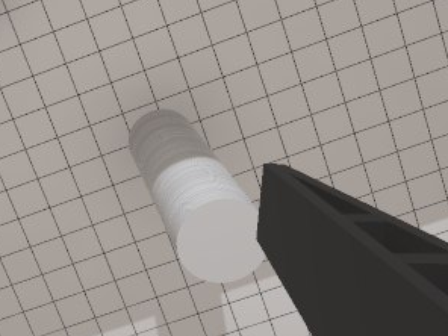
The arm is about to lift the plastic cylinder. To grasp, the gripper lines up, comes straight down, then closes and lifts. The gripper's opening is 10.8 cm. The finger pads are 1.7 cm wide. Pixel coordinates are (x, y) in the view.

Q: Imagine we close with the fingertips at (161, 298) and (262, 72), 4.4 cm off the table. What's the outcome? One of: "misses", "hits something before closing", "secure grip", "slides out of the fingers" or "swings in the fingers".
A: secure grip
